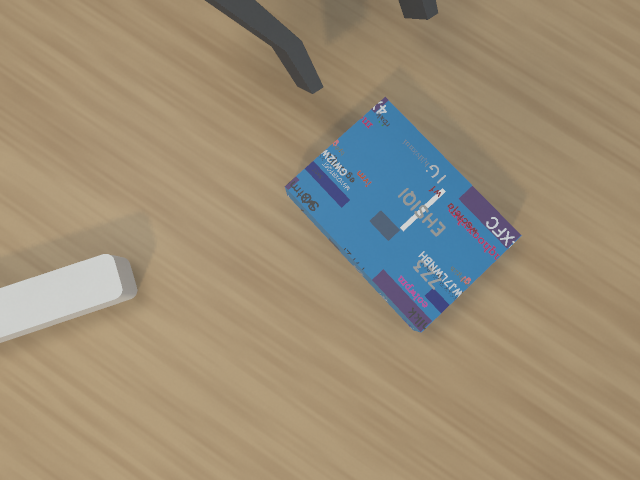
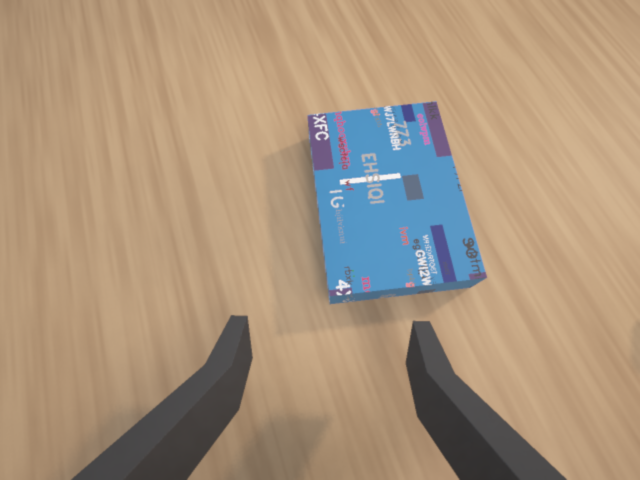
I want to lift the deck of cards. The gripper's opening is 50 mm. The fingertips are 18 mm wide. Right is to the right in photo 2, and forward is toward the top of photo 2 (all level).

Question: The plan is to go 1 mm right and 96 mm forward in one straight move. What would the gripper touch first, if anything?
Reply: Nothing
